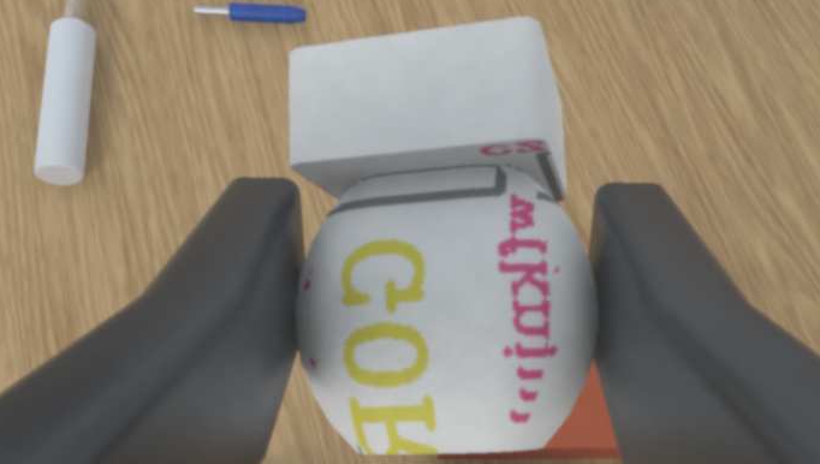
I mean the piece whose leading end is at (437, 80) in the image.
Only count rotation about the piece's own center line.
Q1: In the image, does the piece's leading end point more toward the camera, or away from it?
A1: Away
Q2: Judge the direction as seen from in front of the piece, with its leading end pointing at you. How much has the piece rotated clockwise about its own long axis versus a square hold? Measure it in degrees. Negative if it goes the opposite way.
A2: +13
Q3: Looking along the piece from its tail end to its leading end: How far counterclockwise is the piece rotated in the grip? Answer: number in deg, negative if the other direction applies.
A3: +13
